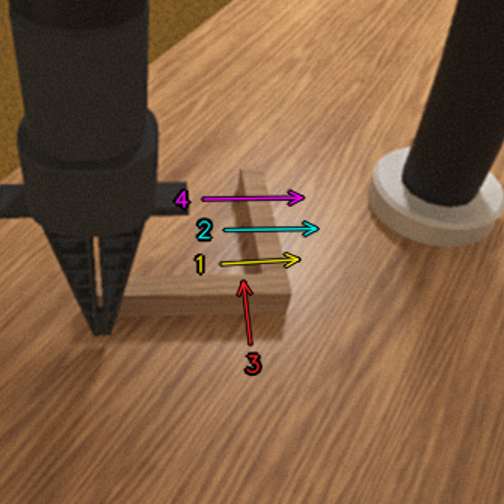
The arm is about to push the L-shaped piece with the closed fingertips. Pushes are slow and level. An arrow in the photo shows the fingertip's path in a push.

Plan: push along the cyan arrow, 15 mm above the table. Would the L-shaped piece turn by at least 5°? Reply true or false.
true
